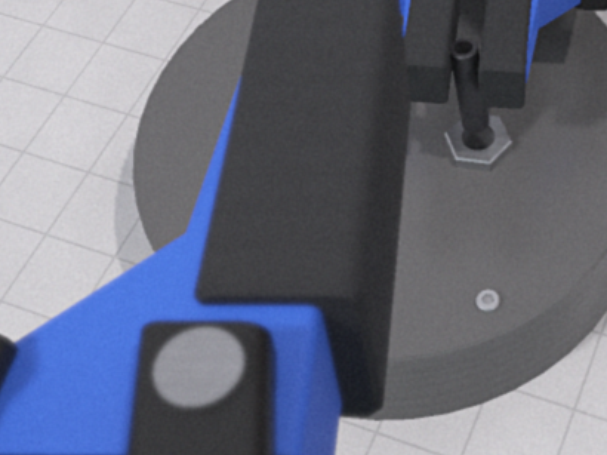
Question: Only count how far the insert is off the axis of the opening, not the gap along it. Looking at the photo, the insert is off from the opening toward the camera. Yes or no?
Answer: Yes
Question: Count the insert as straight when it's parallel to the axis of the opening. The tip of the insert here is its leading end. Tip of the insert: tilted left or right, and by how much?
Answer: Right by 3.1°
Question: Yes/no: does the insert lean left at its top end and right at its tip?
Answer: yes
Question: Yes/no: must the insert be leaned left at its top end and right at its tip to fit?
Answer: no
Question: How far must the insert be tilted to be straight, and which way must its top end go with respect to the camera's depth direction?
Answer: 6.3 degrees, top end toward the camera
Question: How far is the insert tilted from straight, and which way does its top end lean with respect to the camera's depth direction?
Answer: 6.3 degrees, top end away from the camera
